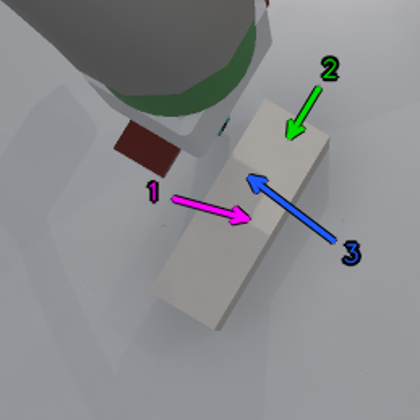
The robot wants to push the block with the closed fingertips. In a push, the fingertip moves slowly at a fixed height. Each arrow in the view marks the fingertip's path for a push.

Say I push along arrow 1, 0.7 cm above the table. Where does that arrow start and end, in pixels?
From (174, 198) to (246, 218)

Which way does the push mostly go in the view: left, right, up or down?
right

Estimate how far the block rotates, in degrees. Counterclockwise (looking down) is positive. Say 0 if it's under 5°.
0
